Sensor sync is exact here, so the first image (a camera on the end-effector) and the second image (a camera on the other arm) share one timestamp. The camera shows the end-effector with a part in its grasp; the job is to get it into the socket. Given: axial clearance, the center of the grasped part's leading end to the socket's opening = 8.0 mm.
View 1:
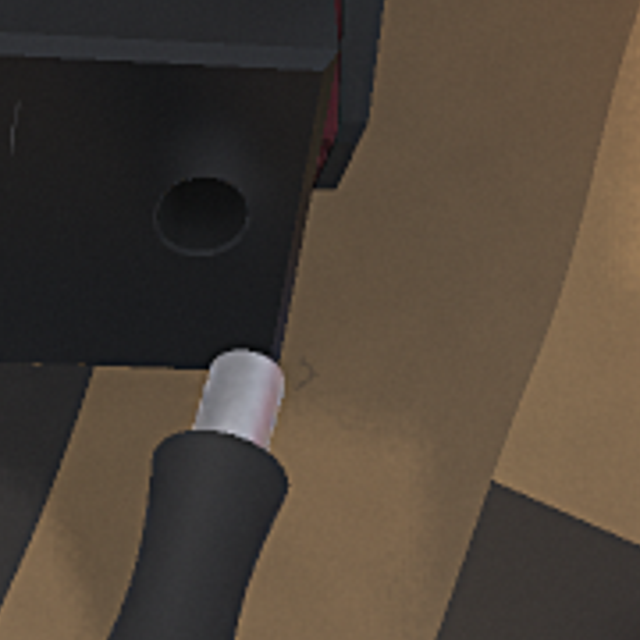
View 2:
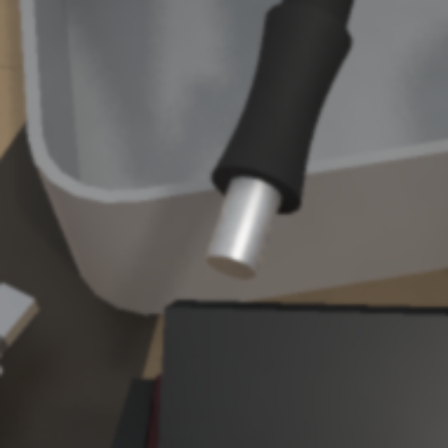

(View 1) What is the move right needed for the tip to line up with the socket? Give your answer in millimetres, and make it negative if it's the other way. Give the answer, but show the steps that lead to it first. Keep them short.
Tip at (248, 375), socket at (201, 217)
Gap along the axis ≈ 8.0 mm
Pushed straight in, it lands at (243, 299)
Its miss has a component of 37.2 px right
Scale that way ≈ 13.36 px/mm
Offset = 37.2 / 13.36 = 2.8 mm
So: -2.8

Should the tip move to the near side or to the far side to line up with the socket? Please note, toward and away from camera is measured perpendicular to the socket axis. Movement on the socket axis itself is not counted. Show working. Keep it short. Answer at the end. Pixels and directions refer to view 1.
View 1: tip at (248, 375), socket at (201, 217)
View 2: tip at (230, 267), socket at (262, 328)
Let g be the gap along the axis, d the offset away from view 1's camera, and s the offset to the right in view 1
s ≈ 2.8 mm
In view 1 it looks 11.3 mm out along the axis: 0.64 g + 0.77 d - 0.01 s = 11.3
In view 2 it looks 6.4 mm out along the axis: 0.98 g - 0.19 d + 0.02 s = 6.4
Solving: g = 8.0 mm, d = 8.0 mm
So: Near side

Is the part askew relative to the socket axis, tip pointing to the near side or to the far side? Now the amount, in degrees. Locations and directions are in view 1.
6 deg to the near side

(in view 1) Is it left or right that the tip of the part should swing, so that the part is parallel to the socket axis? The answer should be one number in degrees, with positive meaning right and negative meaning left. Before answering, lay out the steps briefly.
Tip at (248, 375)
20 mm back along its center line: (184, 599)
If it were straight, that would be at (261, 585)
The difference has a component of 77.5 px left
At about 14.33 px/mm, that's 77.5 / 14.33 = 5.4 mm
Its tail end leans asin(5.4 / 20) = 16° that way, so its tip points right
So: -16
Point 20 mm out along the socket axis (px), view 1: (211, 419)
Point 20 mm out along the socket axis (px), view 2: (268, 133)
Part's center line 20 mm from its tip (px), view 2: (284, 104)
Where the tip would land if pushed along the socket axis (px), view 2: (228, 341)
